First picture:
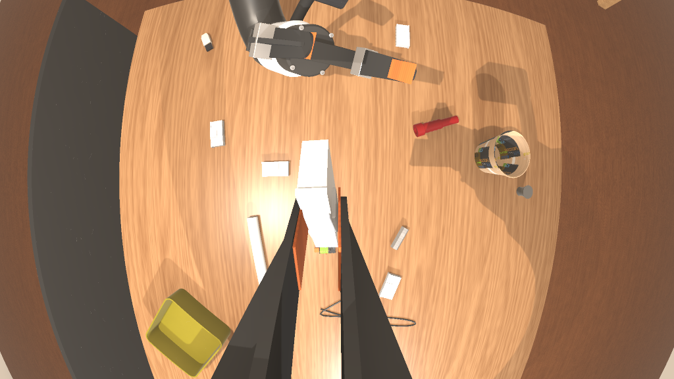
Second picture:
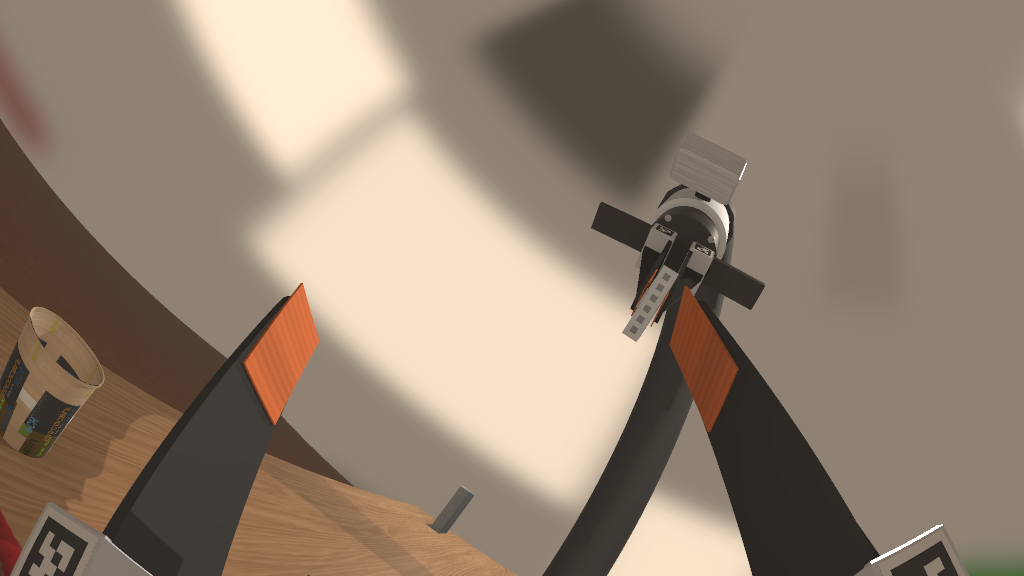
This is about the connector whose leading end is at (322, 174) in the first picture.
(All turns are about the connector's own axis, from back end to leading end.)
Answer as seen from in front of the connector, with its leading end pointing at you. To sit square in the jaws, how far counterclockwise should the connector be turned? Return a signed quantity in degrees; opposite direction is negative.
5
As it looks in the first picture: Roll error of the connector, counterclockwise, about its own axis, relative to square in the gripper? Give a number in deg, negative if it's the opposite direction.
5
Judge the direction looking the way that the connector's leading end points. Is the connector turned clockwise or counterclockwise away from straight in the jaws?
Counterclockwise
